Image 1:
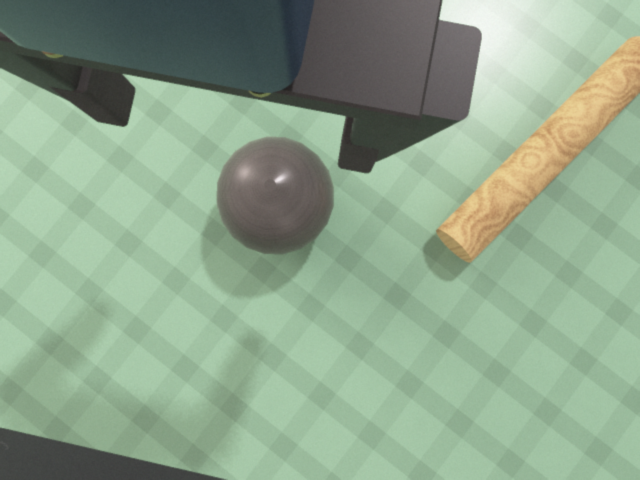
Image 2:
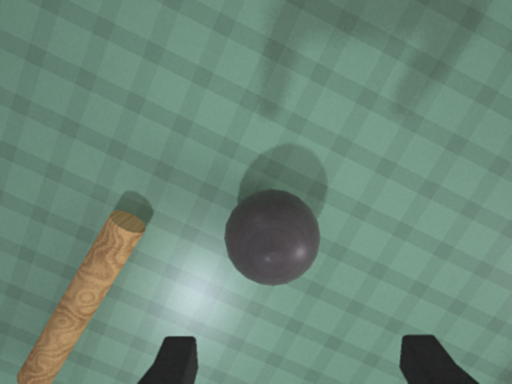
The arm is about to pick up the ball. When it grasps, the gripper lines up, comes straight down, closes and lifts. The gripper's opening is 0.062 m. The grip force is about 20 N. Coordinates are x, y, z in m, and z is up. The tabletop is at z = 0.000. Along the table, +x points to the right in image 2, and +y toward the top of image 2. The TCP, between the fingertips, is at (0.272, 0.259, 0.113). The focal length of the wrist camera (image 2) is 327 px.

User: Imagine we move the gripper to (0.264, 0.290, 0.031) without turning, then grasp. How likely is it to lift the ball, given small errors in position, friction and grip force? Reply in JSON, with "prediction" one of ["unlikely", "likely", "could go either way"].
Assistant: {"prediction": "unlikely"}
